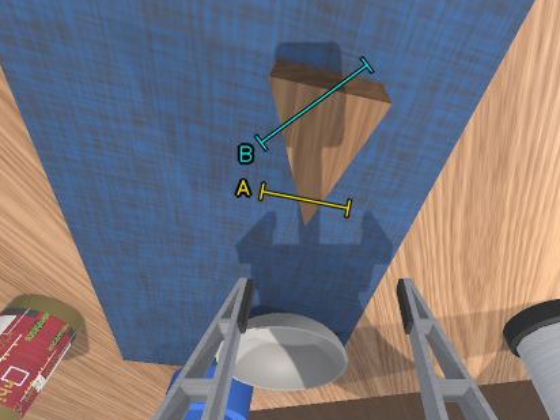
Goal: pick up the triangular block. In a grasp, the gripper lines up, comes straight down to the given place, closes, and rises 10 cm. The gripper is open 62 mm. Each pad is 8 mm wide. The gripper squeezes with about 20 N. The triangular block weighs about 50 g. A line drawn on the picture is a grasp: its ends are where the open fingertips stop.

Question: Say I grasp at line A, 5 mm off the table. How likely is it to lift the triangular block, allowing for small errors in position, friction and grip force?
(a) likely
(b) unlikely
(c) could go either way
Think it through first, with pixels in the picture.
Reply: Open fingertips: (262, 191) and (348, 208)
Way in: clear.
The fingers overlap it by 29 mm from their tips.
Width at the pads: 2 mm
Once gripped, the pads press on it about 20° from head-on.
Weight: about 50 g
Center of mass: (321, 133), 52 mm horizontally from the middle of where it's gripped
The pads can hold that.
Answer: a
